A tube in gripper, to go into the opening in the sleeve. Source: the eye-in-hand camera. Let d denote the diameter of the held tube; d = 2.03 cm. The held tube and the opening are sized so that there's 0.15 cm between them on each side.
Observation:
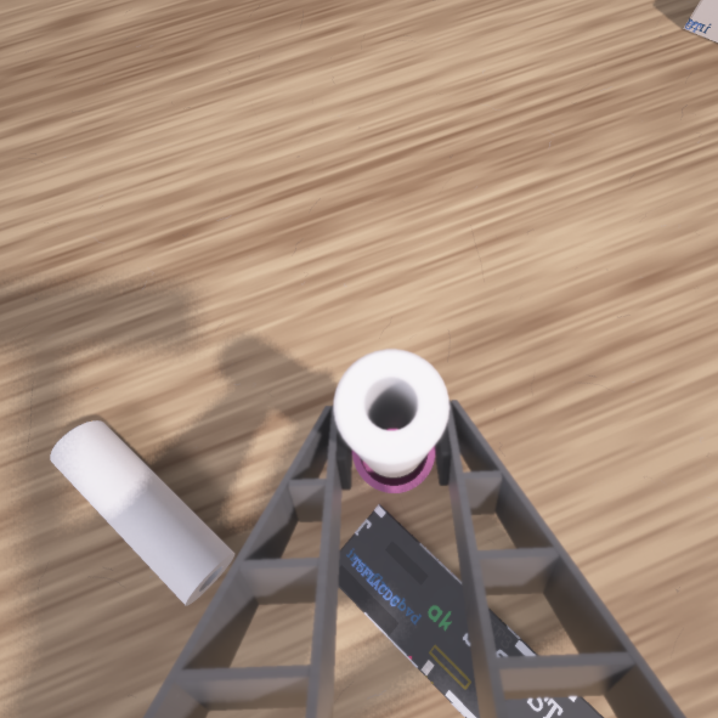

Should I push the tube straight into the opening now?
Yes. It's lined up and straight, so guide it straight in.
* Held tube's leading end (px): (393, 444)
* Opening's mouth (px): (393, 449)
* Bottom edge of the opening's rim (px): (393, 485)
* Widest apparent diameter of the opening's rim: 71 px
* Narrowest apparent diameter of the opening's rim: 69 px
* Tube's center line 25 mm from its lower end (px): (392, 434)
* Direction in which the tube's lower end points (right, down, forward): [0.03, 0.31, 0.95]
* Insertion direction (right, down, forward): [0.03, 0.31, 0.95]
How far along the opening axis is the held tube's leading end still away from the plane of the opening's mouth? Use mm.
Hard to tell from nearly end-on: about 7 to 24 mm. A side view would settle it.
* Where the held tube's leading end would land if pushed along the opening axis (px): (393, 447)
